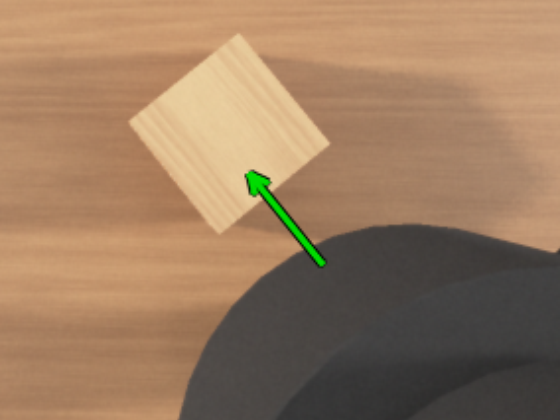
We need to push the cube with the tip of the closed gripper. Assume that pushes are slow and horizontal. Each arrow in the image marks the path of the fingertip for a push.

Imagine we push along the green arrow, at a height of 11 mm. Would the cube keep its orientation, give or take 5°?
Yes.
